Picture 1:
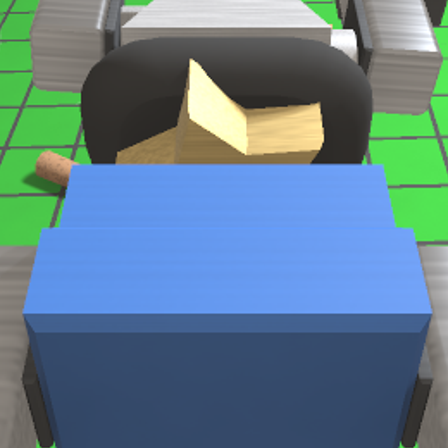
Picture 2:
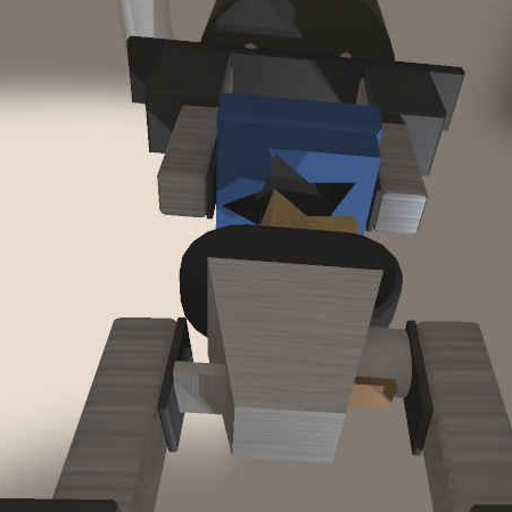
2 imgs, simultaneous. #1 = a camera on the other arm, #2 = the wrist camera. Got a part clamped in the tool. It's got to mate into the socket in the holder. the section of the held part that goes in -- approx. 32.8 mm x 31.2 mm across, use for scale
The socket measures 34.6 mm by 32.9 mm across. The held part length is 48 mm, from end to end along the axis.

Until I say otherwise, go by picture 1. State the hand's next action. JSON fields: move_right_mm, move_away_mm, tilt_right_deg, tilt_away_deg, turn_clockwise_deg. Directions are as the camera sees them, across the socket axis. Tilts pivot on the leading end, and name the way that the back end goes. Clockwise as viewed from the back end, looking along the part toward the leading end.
{"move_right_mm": 0.1, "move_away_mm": 0.1, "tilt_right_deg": 0, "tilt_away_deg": 0, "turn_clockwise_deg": 0}
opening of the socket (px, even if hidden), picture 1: (227,259)
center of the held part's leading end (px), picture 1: (226,196)
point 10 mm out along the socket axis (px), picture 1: (227,205)
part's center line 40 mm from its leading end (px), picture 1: (226,36)
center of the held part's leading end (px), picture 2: (291,242)
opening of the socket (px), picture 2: (292,211)
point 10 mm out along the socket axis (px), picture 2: (292,237)
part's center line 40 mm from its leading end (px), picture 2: (287,394)
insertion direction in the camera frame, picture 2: [0.01, -0.60, 0.80]
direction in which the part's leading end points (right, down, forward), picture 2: [0.01, -0.60, 0.80]
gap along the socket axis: 11.6 mm
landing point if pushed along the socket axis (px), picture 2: (292,211)
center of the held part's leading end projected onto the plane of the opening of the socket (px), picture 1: (226,259)
